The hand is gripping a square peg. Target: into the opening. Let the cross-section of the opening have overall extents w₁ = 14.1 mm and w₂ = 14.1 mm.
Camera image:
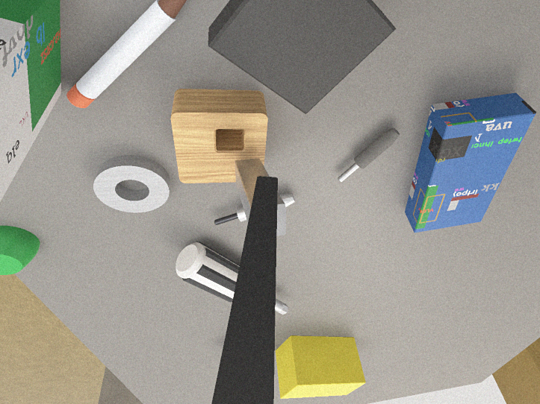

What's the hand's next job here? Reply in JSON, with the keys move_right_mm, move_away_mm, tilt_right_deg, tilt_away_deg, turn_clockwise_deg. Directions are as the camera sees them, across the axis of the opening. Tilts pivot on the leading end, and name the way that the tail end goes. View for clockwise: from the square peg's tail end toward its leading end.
{"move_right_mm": -8.1, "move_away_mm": -15.5, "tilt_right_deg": -5, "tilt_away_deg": 25, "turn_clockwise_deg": 2}
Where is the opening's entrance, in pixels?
(230, 141)
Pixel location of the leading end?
(248, 171)
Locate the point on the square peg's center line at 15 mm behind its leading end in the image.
(252, 181)
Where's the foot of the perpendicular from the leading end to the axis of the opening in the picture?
(230, 149)
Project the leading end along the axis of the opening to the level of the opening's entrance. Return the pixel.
(247, 162)
